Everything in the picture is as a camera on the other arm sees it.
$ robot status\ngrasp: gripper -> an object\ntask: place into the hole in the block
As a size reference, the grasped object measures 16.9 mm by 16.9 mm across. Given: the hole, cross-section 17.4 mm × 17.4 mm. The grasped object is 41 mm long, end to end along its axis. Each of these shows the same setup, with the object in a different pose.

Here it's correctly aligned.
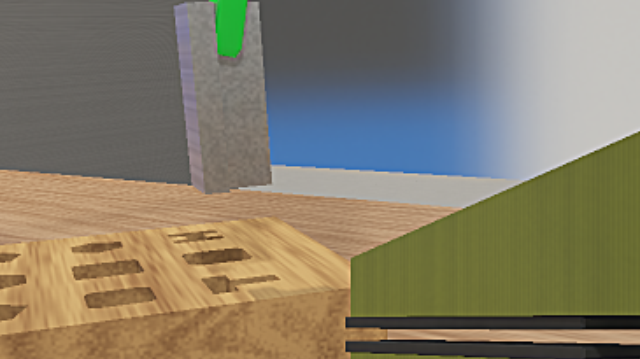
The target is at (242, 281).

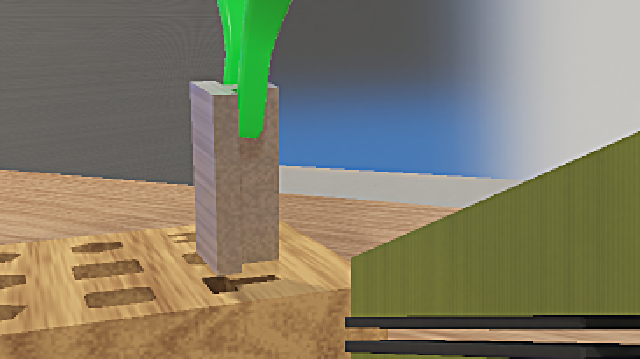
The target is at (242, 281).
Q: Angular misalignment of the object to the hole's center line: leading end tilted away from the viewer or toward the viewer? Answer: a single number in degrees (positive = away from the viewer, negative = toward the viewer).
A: 8
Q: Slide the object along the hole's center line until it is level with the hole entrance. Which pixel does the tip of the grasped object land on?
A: (243, 283)
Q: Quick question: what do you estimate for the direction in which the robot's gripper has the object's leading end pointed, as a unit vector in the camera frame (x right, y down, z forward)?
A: [-0.05, 0.92, 0.40]

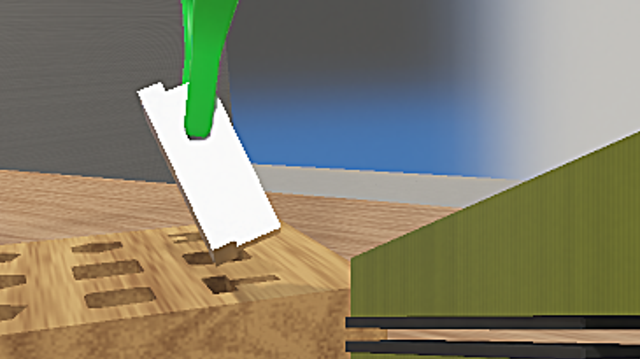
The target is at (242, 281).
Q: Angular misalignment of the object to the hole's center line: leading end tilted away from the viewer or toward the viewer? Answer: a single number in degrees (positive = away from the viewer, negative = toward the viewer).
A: -26
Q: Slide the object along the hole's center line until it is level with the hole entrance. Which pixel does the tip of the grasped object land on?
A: (251, 285)
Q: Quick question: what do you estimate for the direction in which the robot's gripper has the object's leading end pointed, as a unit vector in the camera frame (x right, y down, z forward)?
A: [0.44, 0.89, -0.10]

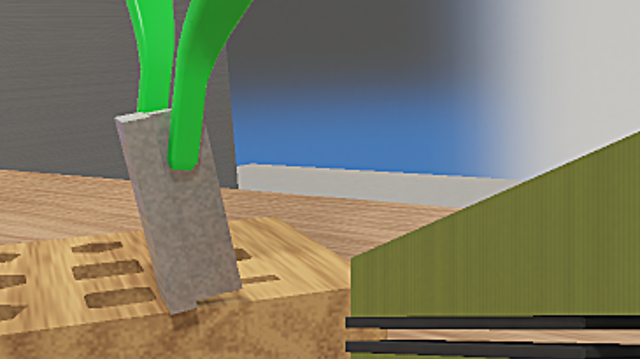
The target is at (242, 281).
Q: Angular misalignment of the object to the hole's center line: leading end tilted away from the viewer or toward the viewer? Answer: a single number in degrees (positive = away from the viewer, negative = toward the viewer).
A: 1
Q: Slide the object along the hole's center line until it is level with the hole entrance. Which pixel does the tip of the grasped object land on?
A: (204, 302)
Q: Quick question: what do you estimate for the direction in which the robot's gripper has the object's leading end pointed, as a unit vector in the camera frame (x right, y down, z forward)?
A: [0.16, 0.93, 0.33]

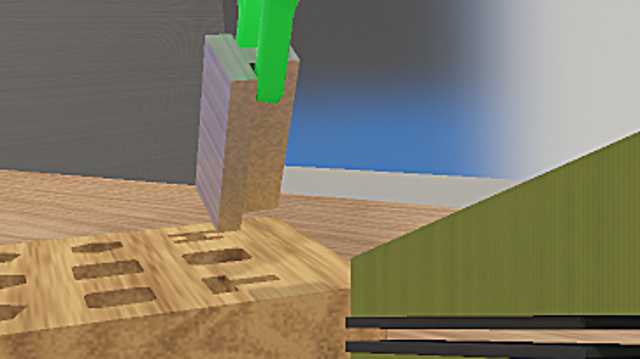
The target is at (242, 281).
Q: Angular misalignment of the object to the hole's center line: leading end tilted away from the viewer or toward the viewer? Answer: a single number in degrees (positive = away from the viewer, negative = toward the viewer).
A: 31
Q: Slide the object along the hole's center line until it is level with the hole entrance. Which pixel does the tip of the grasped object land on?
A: (246, 279)
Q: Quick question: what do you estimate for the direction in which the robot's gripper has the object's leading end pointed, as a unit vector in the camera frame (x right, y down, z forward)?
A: [-0.20, 0.68, 0.71]

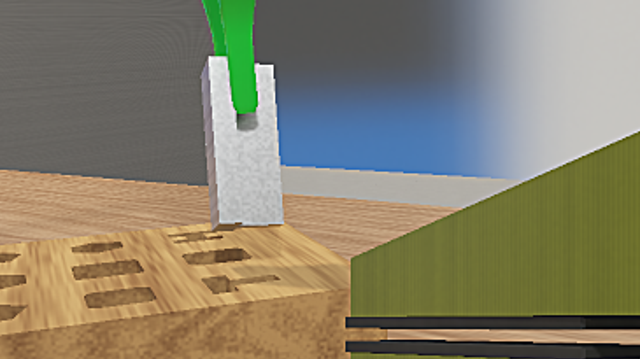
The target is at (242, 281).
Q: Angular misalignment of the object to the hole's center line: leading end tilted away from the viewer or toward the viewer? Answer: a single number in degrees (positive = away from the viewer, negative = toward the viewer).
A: -17
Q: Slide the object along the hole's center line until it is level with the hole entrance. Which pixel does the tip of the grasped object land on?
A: (252, 266)
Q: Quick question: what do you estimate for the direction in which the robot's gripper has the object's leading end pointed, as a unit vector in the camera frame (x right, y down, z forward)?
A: [0.07, 1.00, -0.01]

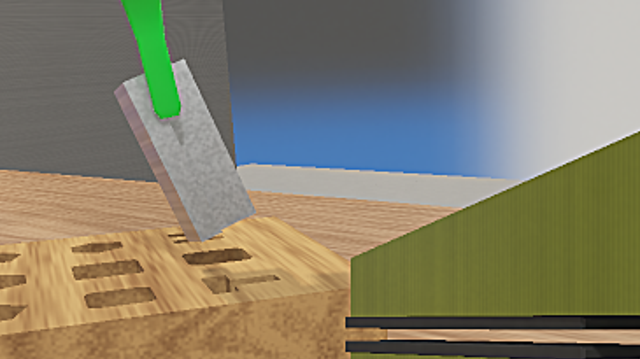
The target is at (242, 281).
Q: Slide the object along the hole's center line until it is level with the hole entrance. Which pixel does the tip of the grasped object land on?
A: (228, 269)
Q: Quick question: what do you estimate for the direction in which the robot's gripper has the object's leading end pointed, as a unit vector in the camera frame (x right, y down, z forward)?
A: [0.39, 0.88, 0.27]

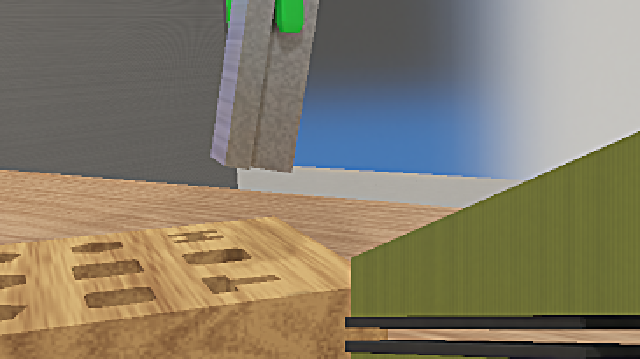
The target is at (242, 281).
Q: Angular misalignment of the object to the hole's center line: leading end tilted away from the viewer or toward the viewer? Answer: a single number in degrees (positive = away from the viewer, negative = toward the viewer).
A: -1
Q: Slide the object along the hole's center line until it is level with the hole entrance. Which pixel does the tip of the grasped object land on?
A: (262, 282)
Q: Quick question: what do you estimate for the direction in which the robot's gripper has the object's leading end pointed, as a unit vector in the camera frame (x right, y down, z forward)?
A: [-0.18, 0.95, 0.24]
